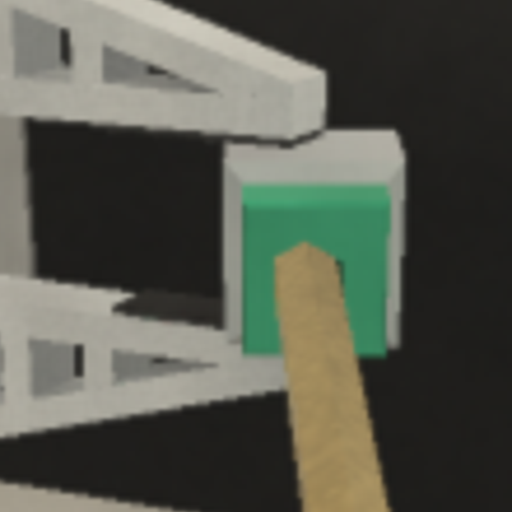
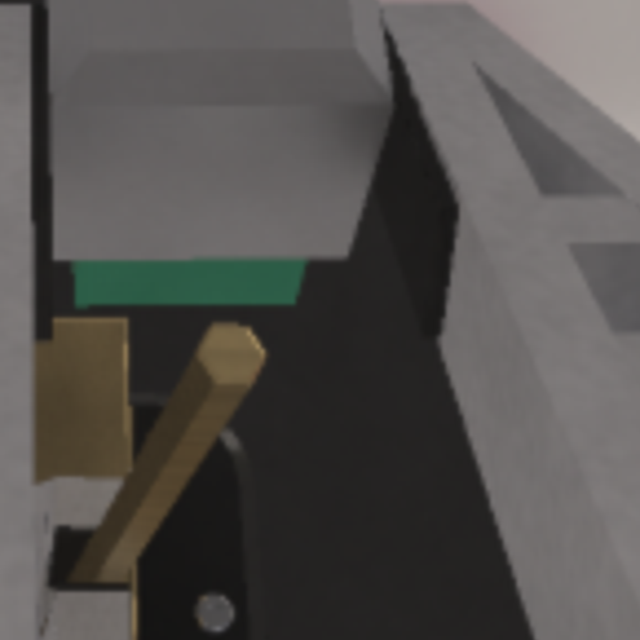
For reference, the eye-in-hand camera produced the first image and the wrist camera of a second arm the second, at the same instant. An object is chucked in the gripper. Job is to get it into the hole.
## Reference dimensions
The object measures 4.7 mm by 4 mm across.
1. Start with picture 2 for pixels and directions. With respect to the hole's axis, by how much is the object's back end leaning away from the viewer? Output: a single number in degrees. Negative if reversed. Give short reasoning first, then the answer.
Tip at (232, 352)
50 mm back along its center line: (101, 568)
If it were straight, that would be at (178, 600)
The difference has a component of 13.4 px away from the viewer
At about 11.25 px/mm, that's 13.4 / 11.25 = 1.2 mm
Its back end leans asin(1.2 / 50) = 1° that way, so its tip points toward the viewer
Answer: 1
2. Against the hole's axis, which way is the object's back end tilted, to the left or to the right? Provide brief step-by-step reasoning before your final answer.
Tip at (232, 352)
50 mm back along its center line: (101, 568)
If it were straight, that would be at (178, 600)
The difference has a component of 82.4 px to the left
At about 11.4 px/mm, that's 82.4 / 11.4 = 7.2 mm
Its back end leans asin(7.2 / 50) = 8° that way, so its tip points to the right
Answer: Left
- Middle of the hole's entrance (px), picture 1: (314, 281)
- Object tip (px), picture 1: (304, 273)
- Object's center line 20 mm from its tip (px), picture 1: (326, 402)
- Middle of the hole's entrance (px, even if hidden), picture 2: (178, 218)
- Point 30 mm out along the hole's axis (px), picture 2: (149, 428)
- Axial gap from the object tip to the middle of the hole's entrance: 15.4 mm
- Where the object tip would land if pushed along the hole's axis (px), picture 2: (258, 233)
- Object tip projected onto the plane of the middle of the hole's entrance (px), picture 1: (301, 222)
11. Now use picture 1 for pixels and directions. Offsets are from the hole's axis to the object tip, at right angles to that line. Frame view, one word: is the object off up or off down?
up
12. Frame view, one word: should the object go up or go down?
down
